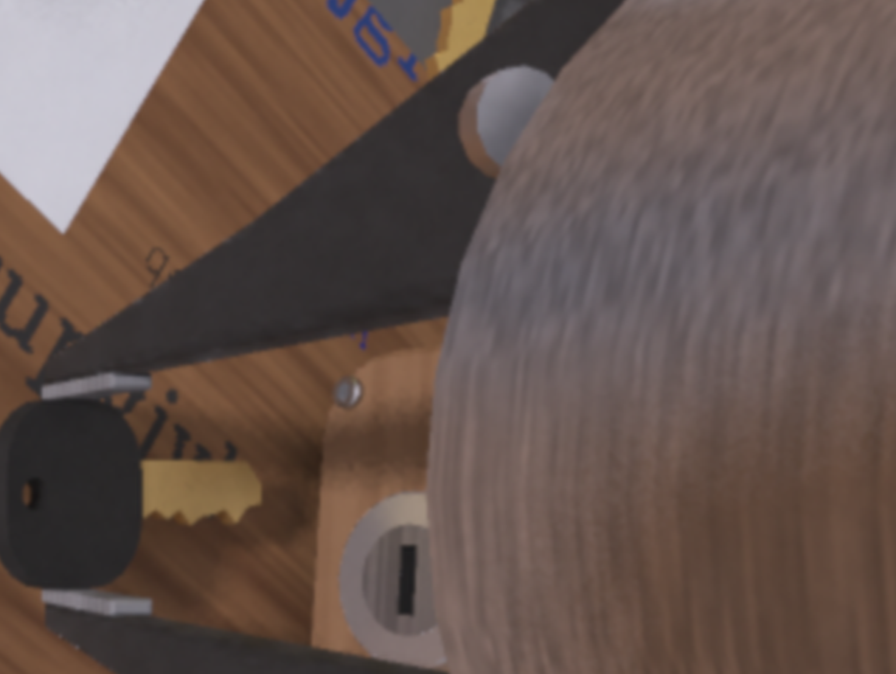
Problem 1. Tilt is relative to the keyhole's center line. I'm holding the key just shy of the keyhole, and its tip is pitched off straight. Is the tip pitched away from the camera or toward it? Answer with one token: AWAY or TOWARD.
AWAY

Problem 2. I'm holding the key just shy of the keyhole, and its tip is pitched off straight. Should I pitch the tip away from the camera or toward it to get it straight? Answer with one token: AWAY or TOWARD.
TOWARD

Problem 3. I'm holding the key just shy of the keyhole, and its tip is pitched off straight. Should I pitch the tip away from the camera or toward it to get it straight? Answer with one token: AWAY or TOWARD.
TOWARD

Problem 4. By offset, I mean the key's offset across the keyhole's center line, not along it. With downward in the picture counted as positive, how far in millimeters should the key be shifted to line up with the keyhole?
+9 mm

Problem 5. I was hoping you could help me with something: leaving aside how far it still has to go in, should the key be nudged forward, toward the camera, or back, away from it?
forward

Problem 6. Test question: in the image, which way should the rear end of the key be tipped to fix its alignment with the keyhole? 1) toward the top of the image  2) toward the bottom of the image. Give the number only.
1

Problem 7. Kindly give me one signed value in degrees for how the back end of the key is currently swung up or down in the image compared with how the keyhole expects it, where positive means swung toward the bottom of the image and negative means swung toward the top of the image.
+4°

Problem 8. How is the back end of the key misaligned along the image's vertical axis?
Tilted down
